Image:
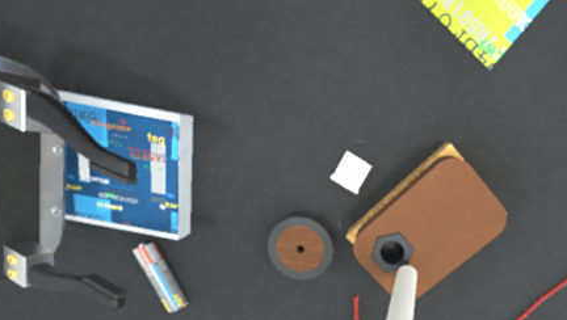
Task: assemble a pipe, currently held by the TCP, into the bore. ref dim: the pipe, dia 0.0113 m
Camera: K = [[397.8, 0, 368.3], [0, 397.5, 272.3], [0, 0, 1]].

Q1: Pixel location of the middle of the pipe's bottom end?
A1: [406, 274]
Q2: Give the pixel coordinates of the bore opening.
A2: [392, 253]
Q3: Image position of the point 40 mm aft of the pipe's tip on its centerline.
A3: [401, 306]
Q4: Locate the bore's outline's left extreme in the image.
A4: [380, 254]
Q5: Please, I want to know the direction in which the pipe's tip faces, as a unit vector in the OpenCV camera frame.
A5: [0.15, -0.37, 0.92]
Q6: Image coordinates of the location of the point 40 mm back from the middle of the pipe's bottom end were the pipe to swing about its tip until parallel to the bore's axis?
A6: [410, 304]
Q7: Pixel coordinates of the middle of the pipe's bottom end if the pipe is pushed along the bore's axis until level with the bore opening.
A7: [406, 269]
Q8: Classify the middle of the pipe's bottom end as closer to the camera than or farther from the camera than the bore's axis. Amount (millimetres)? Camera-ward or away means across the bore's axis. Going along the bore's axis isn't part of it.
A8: Farther, 10.3 mm
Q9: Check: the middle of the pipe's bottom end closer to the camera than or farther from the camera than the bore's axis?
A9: Farther
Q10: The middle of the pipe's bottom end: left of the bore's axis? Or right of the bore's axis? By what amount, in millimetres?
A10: Right, 7.5 mm
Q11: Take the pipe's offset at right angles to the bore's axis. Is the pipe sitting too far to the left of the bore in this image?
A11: No
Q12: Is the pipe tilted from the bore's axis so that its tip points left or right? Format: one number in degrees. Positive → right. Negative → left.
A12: +6
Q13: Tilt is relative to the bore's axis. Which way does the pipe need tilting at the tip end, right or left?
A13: Left
